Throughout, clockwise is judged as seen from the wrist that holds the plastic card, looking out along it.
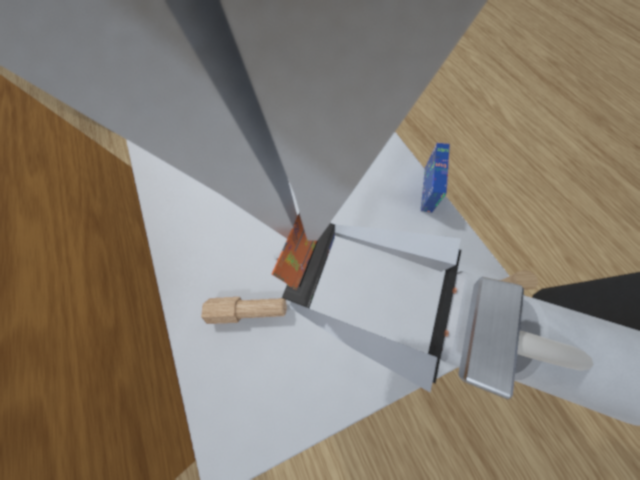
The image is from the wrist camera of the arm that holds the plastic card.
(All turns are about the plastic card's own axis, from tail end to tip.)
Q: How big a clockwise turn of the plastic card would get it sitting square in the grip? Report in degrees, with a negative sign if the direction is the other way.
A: -22
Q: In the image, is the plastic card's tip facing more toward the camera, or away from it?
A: Away
